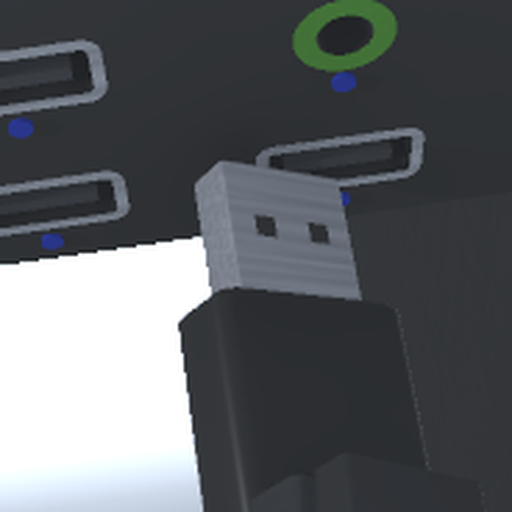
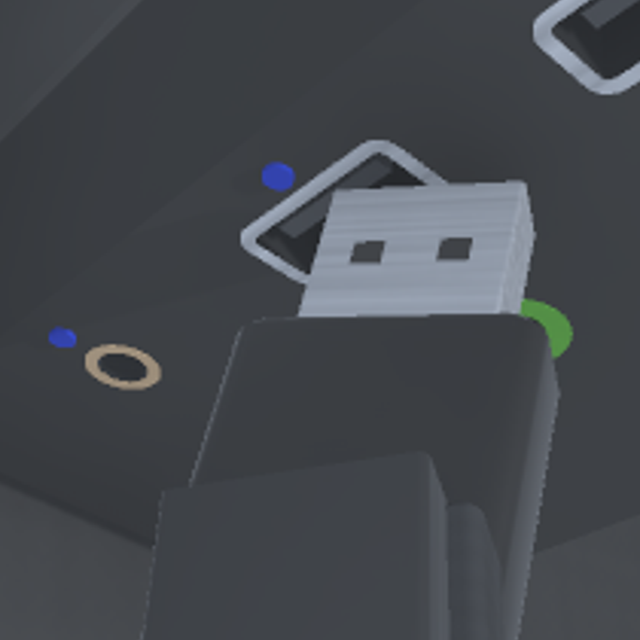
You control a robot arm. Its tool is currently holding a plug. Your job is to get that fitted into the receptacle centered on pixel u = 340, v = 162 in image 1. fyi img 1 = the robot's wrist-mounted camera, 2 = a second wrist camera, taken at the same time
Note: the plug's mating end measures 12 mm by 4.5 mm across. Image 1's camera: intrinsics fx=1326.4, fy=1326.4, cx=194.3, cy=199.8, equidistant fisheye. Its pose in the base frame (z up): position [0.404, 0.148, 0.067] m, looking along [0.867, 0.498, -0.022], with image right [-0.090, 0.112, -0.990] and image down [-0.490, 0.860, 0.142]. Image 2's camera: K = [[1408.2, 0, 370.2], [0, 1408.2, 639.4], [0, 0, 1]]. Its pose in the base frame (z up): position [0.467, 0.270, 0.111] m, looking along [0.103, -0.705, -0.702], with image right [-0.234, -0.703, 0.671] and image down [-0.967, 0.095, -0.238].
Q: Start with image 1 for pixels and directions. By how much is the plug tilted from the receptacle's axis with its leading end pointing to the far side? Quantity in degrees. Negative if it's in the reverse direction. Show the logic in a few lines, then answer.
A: If it were straight, the plug would be seen about 55° from end-on
It's seen about 64° from end-on
Its tail end leans 64 - 55 = 9° to the far side, so its leading end points to the near side
Final answer: -9

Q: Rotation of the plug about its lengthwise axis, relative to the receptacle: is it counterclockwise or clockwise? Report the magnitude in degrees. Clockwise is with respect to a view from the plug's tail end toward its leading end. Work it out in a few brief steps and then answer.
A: Across its leading end, its midline runs from (206, 170) to (323, 189)
Matched to the receptacle, that would run from (196, 190) to (336, 170)
So it's rolled about 33° clockwise
Final answer: clockwise, 33 degrees

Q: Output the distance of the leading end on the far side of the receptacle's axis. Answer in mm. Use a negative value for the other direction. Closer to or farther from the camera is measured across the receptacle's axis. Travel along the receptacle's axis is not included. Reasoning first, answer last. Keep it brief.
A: Image 1: leading end at (266, 180), receptacle at (340, 162)
Image 2: leading end at (434, 211), receptacle at (342, 217)
Let g be the gap along the axis, d the offset away from image 1's camera, and s the offset to the right in image 1
s ≈ -6.4 mm
In image 1 it looks 0.0 mm out along the axis: 0.82 g + 0.58 d + 0.02 s = 0.0
In image 2 it looks 5.6 mm across the axis (right is positive): -0.87 d - 0.49 s = 5.6
Solving: g = 2.2 mm, d = -2.8 mm
Final answer: -2.8

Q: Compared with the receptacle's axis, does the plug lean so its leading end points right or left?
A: right

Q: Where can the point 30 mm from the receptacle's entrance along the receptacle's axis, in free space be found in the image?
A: (414, 480)

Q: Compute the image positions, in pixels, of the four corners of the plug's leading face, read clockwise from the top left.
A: (192, 183), (220, 157), (339, 177), (309, 201)

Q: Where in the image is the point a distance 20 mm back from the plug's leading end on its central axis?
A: (305, 406)

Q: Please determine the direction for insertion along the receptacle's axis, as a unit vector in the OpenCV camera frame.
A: [-0.13, -0.81, 0.57]

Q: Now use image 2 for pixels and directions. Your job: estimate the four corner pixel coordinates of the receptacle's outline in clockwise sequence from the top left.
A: (251, 240), (379, 149), (439, 192), (310, 277)

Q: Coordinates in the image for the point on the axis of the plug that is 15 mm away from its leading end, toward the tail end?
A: (389, 399)

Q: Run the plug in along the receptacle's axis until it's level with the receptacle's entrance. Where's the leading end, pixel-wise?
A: (437, 184)

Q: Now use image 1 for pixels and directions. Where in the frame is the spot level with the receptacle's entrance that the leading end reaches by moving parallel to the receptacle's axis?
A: (262, 160)

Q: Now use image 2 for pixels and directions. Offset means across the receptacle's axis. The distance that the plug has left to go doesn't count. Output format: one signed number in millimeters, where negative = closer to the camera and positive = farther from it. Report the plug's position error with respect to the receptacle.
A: -4.0

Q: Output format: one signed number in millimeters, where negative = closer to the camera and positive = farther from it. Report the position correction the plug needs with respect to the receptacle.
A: 4.0

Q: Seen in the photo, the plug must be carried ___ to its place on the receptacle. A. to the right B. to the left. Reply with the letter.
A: B

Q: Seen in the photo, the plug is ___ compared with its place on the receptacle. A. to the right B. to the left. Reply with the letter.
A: A
